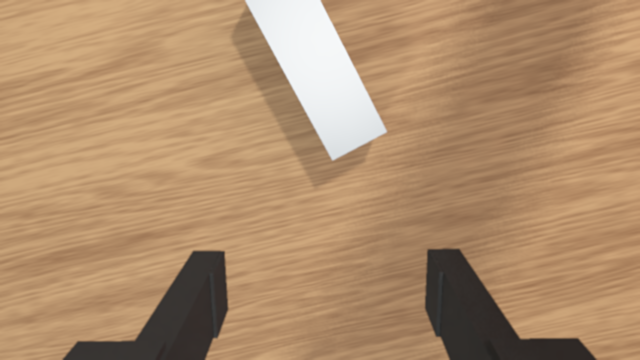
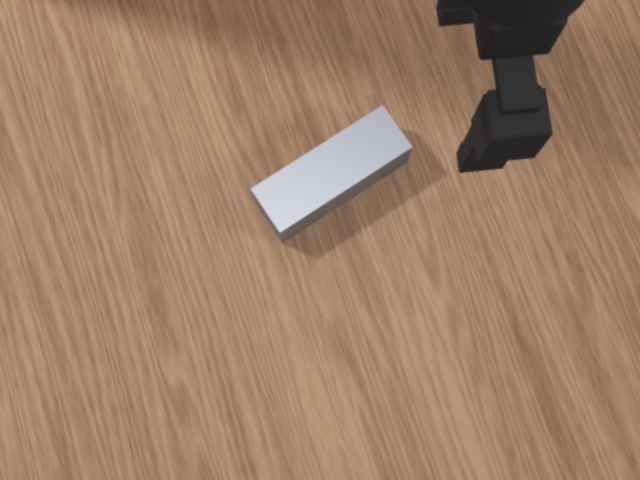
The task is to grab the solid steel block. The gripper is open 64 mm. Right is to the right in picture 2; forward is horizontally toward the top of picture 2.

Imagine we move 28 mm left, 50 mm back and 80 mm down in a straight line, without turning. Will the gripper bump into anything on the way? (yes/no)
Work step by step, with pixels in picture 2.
Path of the gripper's tip: (468, 86) to (397, 224)
Height above the table: 136 mm to 56 mm
Nothing is in the way.
Answer: no
